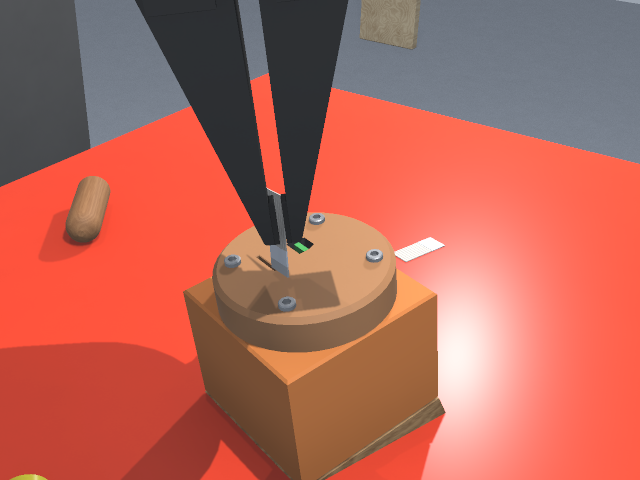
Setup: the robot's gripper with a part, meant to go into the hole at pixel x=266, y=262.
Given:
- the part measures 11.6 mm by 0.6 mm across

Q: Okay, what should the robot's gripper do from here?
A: Swing the part's tail end 3° left and 12° toward the camera, pivoting on its tip. Roll it 5° counterclockwise, as seen from its tail end. Shift the part 4 mm left and 12 mm away from the camera. Then slide it straight in.

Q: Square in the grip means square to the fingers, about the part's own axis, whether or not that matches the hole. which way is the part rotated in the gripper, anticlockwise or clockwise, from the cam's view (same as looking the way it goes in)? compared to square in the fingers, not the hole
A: anticlockwise

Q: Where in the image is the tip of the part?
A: [280, 272]

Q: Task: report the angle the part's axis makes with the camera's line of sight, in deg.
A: 65

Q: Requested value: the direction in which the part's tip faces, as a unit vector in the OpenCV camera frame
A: [0.06, 0.92, 0.39]

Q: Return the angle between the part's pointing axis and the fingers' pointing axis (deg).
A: 27

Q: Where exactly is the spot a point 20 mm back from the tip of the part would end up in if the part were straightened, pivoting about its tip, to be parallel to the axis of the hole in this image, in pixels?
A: [273, 225]

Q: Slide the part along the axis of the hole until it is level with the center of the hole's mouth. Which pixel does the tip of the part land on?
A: [281, 280]

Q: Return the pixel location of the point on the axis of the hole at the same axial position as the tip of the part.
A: [265, 254]

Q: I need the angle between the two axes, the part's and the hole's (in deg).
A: 12
